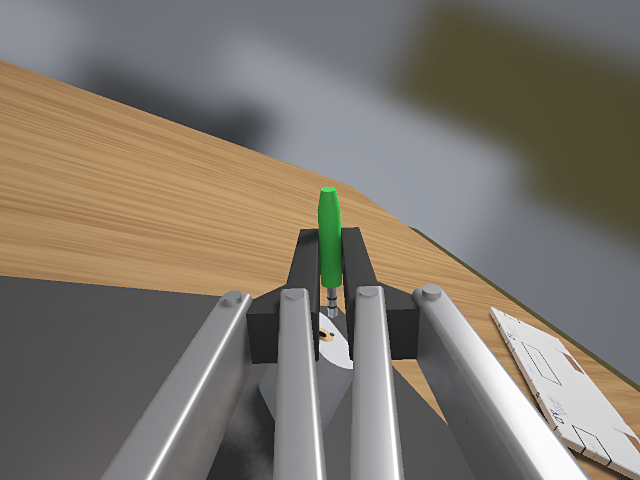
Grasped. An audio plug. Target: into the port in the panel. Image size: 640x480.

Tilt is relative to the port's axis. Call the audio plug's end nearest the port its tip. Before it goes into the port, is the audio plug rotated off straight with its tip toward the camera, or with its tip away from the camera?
It's rotated with its tip away from the camera.
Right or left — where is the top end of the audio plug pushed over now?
It is pushed over to the left.
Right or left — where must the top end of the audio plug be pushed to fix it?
It must be pushed to the right.
